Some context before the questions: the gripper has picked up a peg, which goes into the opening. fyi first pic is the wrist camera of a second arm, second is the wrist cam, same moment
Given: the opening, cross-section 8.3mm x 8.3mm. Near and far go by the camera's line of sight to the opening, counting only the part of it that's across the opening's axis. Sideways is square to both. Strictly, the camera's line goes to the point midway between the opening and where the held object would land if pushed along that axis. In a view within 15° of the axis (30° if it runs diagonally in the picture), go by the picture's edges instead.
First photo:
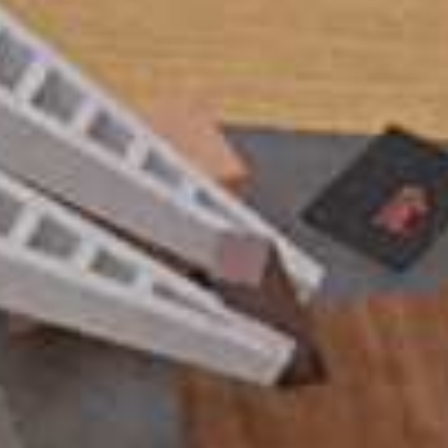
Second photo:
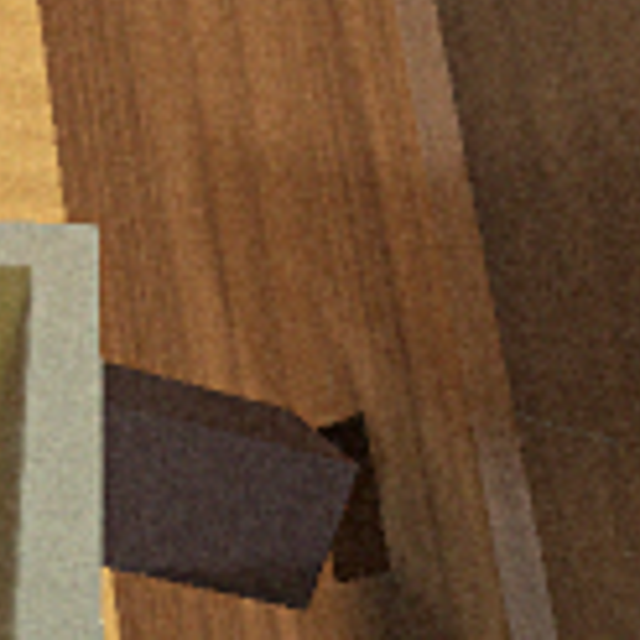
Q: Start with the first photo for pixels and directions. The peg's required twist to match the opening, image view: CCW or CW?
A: CCW
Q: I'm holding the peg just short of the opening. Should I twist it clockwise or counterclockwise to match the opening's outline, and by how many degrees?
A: Counterclockwise, 28 degrees.
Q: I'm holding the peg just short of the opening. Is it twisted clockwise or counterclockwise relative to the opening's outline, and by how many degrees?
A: Clockwise, 28 degrees.
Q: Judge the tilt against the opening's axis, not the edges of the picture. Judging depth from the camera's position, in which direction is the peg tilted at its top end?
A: Toward the camera's position
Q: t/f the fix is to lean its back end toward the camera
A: false
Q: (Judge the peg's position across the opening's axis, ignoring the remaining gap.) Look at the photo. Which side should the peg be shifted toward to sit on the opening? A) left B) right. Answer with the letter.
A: B
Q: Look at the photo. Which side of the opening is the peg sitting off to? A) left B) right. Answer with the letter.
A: A
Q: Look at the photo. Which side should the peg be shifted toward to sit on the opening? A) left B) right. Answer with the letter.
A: B
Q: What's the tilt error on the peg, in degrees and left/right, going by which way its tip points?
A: 10° right
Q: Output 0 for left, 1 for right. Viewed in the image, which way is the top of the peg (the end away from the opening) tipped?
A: 0
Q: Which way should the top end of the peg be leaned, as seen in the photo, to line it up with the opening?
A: Right
